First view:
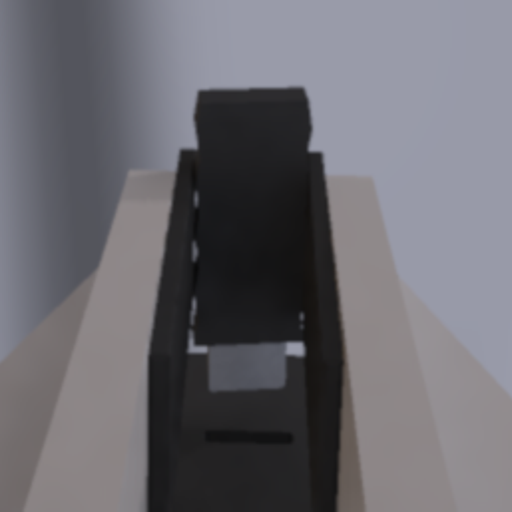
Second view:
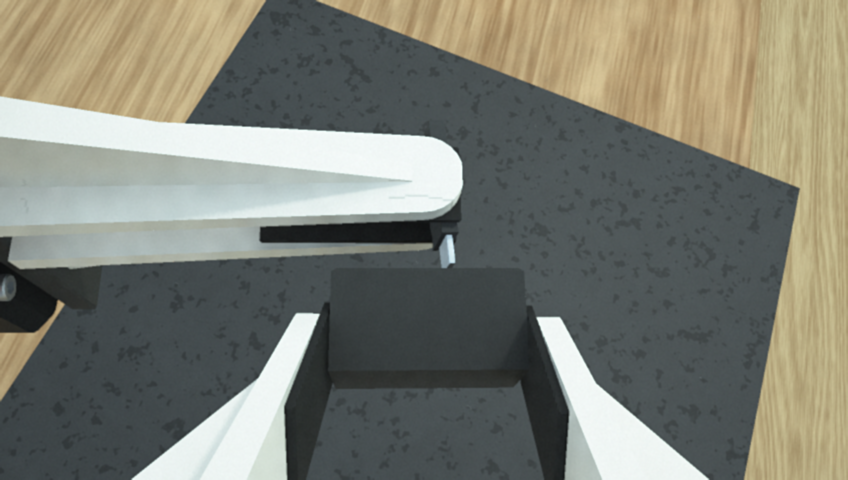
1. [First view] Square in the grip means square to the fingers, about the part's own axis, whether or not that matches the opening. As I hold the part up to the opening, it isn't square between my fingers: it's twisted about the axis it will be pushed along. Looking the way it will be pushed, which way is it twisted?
Counterclockwise

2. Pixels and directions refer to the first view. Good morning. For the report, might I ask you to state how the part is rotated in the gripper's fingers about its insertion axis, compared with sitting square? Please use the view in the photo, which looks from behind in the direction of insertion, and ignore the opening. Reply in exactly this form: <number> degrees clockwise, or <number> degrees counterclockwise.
7 degrees counterclockwise

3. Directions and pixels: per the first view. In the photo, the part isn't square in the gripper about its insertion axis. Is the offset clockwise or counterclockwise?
Counterclockwise

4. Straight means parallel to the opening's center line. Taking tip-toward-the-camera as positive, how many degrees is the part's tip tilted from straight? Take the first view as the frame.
-5 degrees

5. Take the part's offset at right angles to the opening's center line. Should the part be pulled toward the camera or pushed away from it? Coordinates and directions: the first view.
pulled

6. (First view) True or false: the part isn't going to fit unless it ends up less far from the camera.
True

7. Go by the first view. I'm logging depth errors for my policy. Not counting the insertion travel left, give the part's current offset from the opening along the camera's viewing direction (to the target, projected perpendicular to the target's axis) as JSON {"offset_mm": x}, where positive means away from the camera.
{"offset_mm": 3.6}

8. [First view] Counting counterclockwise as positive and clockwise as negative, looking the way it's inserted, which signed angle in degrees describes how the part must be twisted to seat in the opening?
-7°
